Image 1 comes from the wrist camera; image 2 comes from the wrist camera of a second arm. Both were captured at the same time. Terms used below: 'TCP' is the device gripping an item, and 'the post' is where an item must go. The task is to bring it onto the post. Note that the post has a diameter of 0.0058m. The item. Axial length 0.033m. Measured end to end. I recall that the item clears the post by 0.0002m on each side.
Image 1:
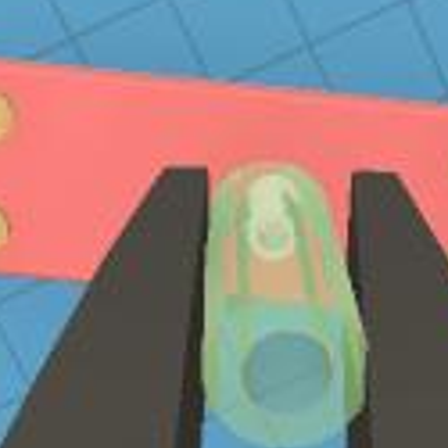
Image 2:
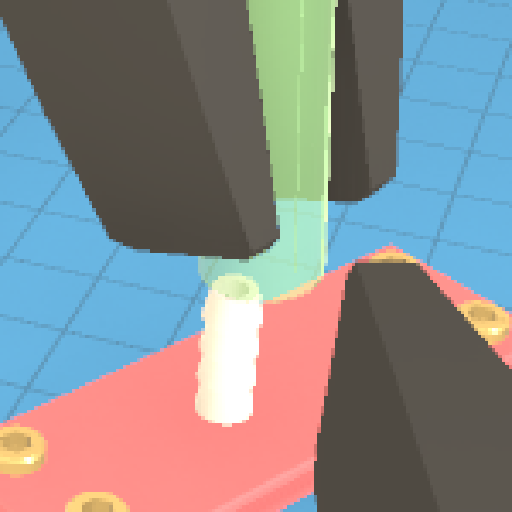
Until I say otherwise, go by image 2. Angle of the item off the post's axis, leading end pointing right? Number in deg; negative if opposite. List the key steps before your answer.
Leading end at [261, 270]
20 mm back along its center line: [264, 75]
If it were straight, that would be at [282, 76]
The difference has a component of 18.0 px left
At about 11.75 px/mm, that's 18.0 / 11.75 = 1.5 mm
Its tail end leans asin(1.5 / 20) = 4° that way, so its leading end points right
So: 4
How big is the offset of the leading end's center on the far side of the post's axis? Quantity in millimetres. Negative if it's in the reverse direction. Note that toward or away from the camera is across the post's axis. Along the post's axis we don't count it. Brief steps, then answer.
Image 2: leading end at [261, 270], post at [235, 288]
Image 1: leading end at [268, 220], post at [273, 237]
Let g be the gap along the axis, d the offset away from image 2's camera, and s the offset to the right in image 2
s ≈ 2.2 mm
In image 2 it looks 1.9 mm out along the axis: 0.84 g + 0.55 d = 1.9
In image 1 it looks -0.5 mm across the axis (right is positive): -0.78 d - 0.62 s = -0.5
Solving: g = 3.0 mm, d = -1.1 mm
So: -1.1
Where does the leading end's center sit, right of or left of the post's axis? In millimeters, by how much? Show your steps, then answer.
Leading end at [261, 270], post at [235, 288]
Gap along the axis ≈ 3.0 mm
Pushed straight on, it lands at [258, 297]
Its miss has a component of 24.1 px right
Scale that way ≈ 10.79 px/mm
Offset = 24.1 / 10.79 = 2.2 mm
So: Right, 2.2 mm
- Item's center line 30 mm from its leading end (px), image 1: [285, 355]
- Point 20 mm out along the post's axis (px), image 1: [271, 305]
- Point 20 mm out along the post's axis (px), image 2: [254, 98]
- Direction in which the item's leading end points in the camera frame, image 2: [0.09, 0.82, 0.56]
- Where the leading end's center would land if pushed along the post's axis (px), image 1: [268, 211]
